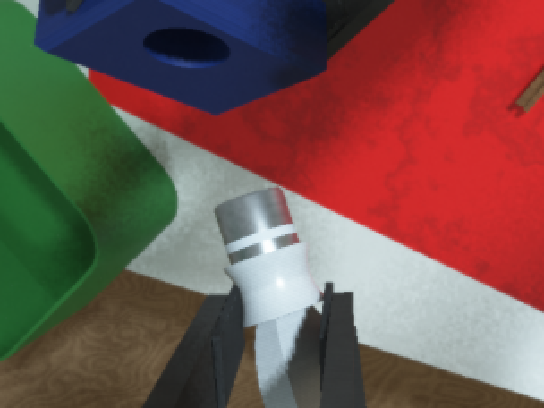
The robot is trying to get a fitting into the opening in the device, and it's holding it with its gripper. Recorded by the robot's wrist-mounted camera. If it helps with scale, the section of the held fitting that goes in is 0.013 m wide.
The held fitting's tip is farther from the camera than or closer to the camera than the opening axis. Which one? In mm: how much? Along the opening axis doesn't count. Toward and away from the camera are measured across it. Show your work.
Tip at (247, 198), opening at (187, 49)
Gap along the axis ≈ 24.0 mm
Pushed straight in, it lands at (252, 79)
Its miss has a component of 25.1 px farther from the camera
Scale that way ≈ 2.42 px/mm
Offset = 25.1 / 2.42 = 10.4 mm
=> farther, 10.4 mm
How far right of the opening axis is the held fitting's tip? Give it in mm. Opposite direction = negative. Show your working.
Tip at (247, 198), opening at (187, 49)
Gap along the axis ≈ 24.0 mm
Pushed straight in, it lands at (252, 79)
Its miss has a component of 66.0 px right
Scale that way ≈ 5.57 px/mm
Offset = 66.0 / 5.57 = 11.8 mm
=> +11.8
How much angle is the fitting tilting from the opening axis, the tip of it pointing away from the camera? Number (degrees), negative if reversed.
-8
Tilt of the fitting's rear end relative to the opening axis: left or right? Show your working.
Tip at (247, 198)
30 mm back along its center line: (298, 354)
If it were straight, that would be at (241, 364)
The difference has a component of 57.7 px right
At about 5.7 px/mm, that's 57.7 / 5.7 = 10.1 mm
Its rear end leans asin(10.1 / 30) = 20° that way, so its tip points left
=> right
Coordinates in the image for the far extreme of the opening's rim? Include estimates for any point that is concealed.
(188, 67)
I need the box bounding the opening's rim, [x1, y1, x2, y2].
[143, 27, 230, 68]
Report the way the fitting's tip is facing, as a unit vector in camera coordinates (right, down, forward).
[-0.32, -0.94, 0.07]
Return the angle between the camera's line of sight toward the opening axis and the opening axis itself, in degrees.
63°
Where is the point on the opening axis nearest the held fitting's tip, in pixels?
(179, 177)
